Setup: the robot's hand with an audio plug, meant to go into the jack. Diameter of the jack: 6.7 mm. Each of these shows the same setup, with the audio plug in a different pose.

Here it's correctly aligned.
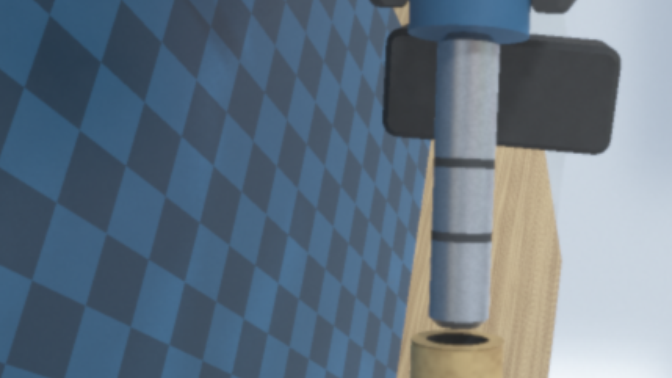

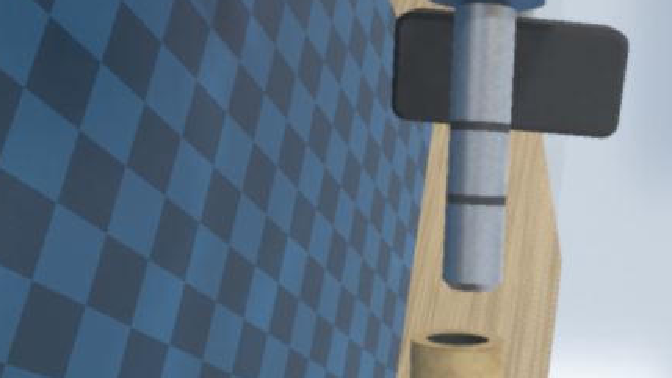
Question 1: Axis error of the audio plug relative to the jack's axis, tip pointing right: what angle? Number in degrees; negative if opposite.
-1

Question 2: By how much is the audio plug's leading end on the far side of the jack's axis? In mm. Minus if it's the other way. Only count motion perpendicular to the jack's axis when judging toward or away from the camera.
1.0

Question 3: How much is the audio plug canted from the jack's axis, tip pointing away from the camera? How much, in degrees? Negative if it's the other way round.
0
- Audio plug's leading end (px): (471, 288)
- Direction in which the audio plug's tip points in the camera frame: [-0.05, 1.00, 0.08]

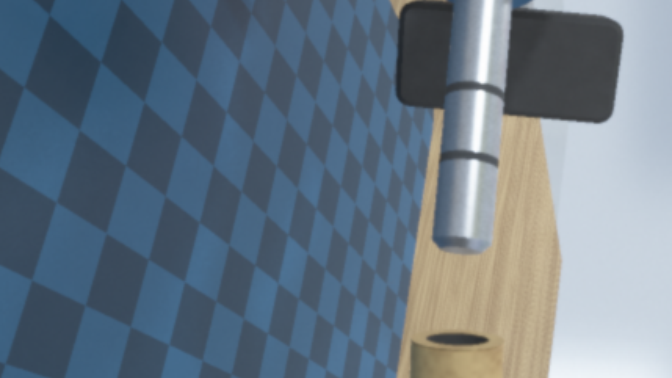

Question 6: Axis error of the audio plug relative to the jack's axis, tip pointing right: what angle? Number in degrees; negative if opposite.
-3

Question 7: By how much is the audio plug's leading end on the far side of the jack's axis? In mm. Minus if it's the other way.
0.0

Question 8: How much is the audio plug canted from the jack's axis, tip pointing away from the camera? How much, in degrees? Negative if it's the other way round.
-15
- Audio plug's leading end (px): (460, 251)
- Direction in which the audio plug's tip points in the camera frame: [-0.08, 0.98, -0.18]

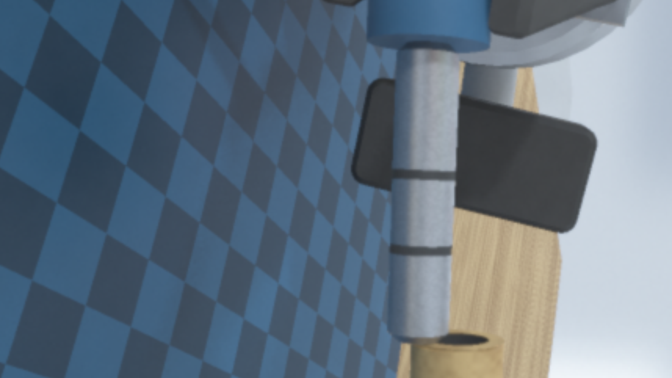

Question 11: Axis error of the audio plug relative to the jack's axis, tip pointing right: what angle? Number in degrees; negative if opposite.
0

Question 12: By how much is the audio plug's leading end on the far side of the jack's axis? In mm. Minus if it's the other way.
-1.7

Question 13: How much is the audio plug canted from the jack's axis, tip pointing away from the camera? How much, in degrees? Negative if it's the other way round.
0
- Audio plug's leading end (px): (417, 340)
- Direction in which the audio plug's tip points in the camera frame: [-0.04, 1.00, 0.08]

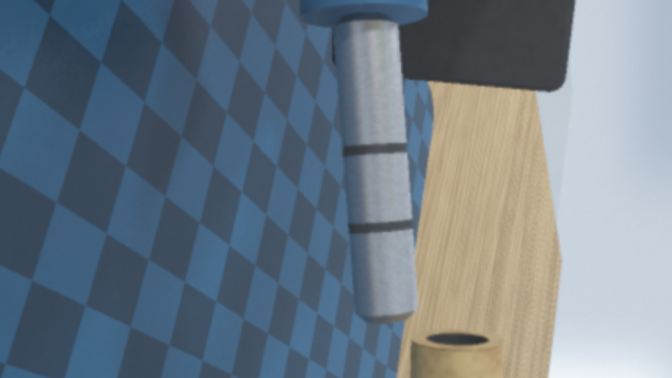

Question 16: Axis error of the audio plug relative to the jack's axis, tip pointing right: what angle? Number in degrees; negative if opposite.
6

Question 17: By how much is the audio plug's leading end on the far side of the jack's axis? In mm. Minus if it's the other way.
-3.1

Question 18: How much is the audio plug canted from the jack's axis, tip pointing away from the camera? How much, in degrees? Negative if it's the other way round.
-1
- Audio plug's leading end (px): (387, 319)
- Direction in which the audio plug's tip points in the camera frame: [0.06, 0.99, 0.08]

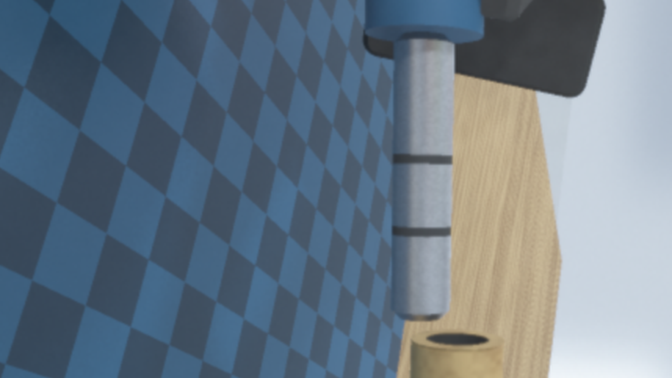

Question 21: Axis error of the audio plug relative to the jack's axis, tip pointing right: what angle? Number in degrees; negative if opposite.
1

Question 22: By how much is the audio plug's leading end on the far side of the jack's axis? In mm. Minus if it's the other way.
2.4

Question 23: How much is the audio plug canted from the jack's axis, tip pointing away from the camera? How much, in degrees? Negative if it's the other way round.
0
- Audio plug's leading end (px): (420, 317)
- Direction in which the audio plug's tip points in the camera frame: [-0.02, 1.00, 0.09]

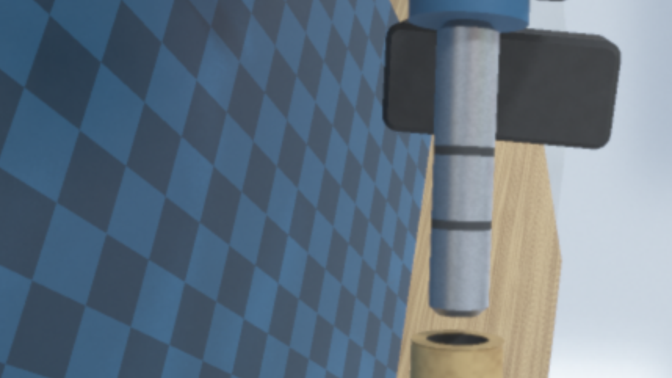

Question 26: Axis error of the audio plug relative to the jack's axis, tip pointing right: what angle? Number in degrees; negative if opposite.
0

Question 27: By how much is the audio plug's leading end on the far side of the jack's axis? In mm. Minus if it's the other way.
-0.1

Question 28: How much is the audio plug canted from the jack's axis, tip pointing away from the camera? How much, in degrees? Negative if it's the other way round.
0
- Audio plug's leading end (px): (457, 314)
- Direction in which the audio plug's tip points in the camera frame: [-0.04, 1.00, 0.09]

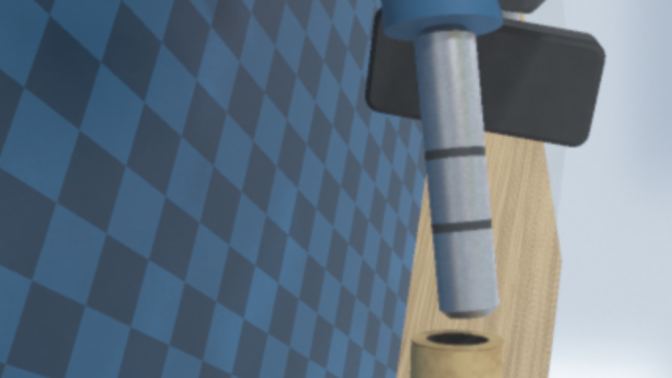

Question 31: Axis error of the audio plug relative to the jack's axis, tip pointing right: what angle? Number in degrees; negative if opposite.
7

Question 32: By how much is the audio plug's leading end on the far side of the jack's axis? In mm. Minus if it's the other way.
0.0

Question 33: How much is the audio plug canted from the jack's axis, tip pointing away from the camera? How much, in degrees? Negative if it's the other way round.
-3
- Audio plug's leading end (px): (469, 316)
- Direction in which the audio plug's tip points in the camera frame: [0.09, 0.99, 0.05]
